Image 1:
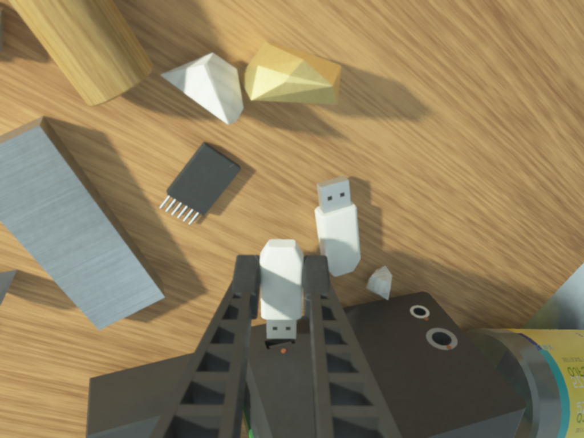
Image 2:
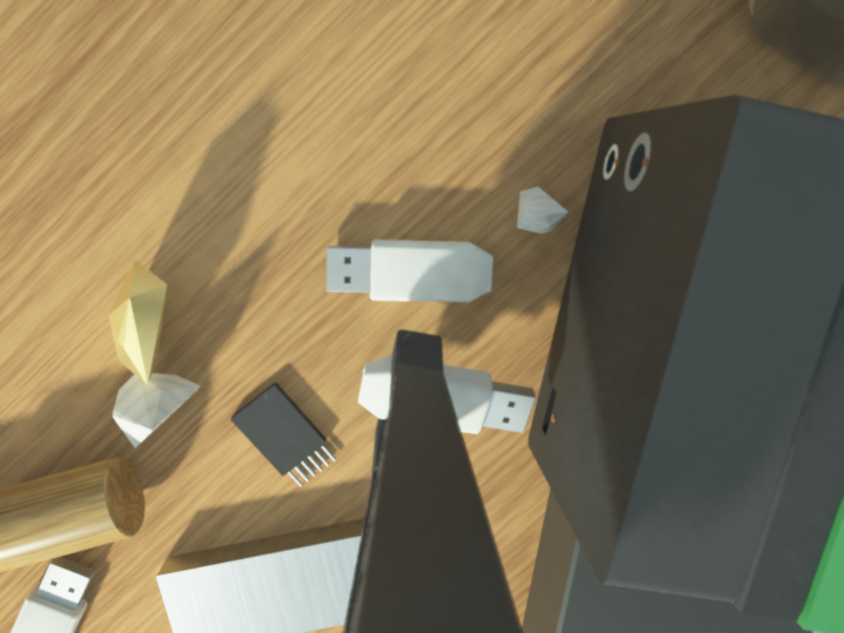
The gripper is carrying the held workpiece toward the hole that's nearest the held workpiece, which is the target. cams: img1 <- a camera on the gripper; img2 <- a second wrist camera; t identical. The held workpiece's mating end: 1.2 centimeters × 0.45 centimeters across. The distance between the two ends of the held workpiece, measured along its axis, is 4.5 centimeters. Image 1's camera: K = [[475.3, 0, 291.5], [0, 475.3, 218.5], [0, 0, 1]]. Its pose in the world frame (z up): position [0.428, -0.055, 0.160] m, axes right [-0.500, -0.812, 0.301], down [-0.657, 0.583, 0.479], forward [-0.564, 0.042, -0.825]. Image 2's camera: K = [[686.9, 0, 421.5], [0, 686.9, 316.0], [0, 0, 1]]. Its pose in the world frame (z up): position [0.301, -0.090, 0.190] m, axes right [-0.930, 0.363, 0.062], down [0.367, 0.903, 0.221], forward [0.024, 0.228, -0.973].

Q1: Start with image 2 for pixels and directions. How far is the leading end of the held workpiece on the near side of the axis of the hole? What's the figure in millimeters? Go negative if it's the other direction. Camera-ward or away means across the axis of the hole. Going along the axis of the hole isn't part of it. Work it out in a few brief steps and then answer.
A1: Image 2: tip at [528, 410], hole at [549, 411]
Image 1: tip at [281, 335], hole at [280, 342]
Let g be the gap along the axis, d the offset away from image 2's camera, and s the offset downward in image 2
s ≈ 0.8 mm
In image 2 it looks 5.3 mm out along the axis: 0.95 g + 0.3 d = 5.3
In image 1 it looks 0.7 mm across the axis (right is positive): -0.56 d - 0.83 s = 0.7
Solving: g = 6.3 mm, d = -2.4 mm
Answer: 2.4

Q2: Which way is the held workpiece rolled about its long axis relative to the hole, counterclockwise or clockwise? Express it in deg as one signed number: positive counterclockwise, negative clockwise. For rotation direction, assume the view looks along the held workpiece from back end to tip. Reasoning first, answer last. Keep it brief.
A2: Across its tip, its midline runs from [522, 428] to [534, 392]
Matched to the hole, that would run from [523, 431] to [533, 389]
So it's rolled about 17° clockwise
Answer: -17
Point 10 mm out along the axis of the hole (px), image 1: [280, 324]
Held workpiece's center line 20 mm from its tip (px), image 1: [281, 296]
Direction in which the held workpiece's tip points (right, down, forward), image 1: [-0.01, 0.87, 0.50]
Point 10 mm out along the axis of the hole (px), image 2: [513, 405]
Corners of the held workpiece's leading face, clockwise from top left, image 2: [533, 387], [536, 397], [523, 433], [521, 422]
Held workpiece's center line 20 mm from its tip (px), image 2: [455, 398]
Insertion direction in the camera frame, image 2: [0.98, 0.17, 0.10]
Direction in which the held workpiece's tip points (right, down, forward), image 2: [0.98, 0.17, 0.10]
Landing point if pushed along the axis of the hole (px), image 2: [551, 414]
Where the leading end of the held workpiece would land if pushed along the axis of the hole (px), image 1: [281, 346]
